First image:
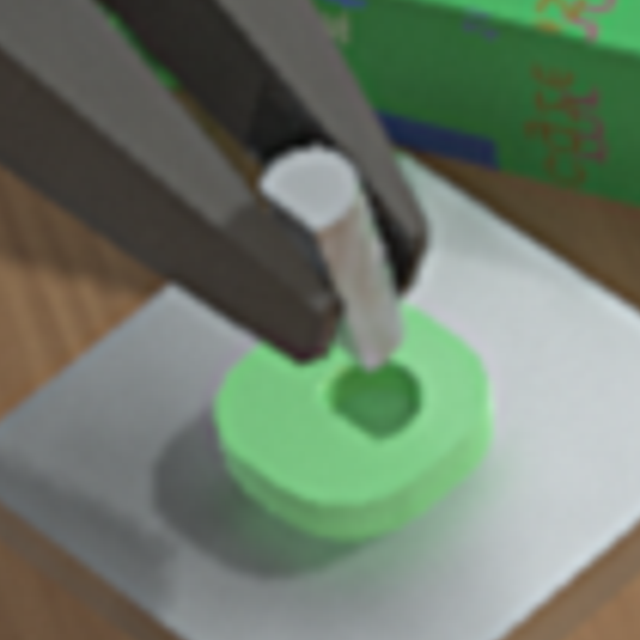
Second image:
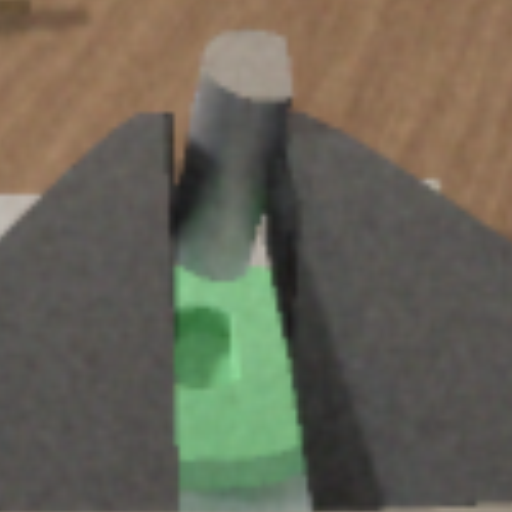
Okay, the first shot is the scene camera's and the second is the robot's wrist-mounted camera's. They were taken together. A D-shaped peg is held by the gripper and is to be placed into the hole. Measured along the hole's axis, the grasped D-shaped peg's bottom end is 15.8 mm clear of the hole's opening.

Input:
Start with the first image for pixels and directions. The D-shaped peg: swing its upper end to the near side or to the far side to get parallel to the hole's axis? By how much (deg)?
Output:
5 degrees to the far side
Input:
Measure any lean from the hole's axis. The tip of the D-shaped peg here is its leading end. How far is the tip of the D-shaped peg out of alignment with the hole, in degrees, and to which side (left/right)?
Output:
6 degrees, right
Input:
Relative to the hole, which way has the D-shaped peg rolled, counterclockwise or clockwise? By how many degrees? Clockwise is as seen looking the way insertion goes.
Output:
2 degrees clockwise
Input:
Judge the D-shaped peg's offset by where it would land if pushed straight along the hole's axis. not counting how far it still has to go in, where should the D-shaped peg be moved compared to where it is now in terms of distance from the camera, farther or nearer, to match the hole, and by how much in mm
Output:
farther, 3 mm
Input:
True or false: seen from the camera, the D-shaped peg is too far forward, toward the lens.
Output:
True
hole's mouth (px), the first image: [369, 400]
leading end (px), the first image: [359, 331]
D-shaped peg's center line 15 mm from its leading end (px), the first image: [332, 256]
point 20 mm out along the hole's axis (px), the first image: [348, 290]
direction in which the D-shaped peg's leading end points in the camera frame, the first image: [0.12, 0.44, 0.89]
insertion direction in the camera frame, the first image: [0.04, 0.53, 0.85]
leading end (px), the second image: [216, 244]
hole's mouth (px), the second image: [202, 345]
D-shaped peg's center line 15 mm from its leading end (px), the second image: [237, 152]
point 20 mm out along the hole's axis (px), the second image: [206, 237]
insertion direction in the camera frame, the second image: [0.00, 0.80, 0.60]
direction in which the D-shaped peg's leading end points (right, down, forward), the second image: [-0.13, 0.80, 0.59]
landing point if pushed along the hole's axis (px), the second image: [212, 328]
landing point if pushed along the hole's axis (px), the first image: [376, 417]
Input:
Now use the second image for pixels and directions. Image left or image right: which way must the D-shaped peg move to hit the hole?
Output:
Image left
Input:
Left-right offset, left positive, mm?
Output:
-1 mm
